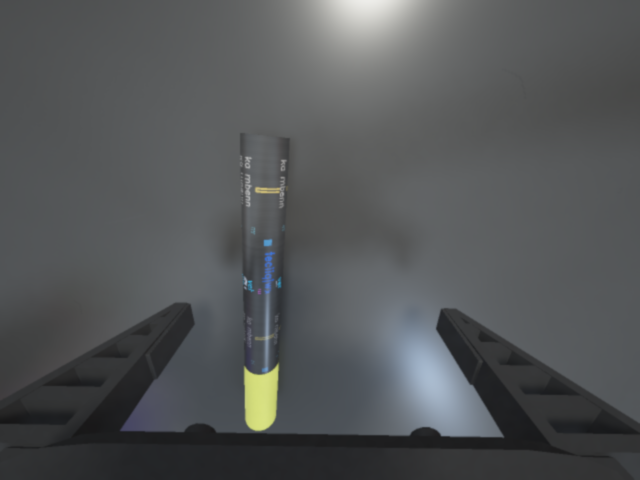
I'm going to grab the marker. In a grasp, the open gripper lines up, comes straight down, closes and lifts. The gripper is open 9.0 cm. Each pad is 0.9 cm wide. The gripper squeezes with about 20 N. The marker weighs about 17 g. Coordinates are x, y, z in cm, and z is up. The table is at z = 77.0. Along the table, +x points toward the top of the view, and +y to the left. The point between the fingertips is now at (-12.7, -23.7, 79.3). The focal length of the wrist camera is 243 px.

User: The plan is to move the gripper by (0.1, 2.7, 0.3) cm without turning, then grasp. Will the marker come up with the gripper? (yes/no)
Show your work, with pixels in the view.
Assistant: Open fingertips: (112, 316) and (367, 321)
Their height above the table: 2.6 cm
Way in: clear.
Between the pads: nothing. They close 1.0 cm short of it.
Answer: no
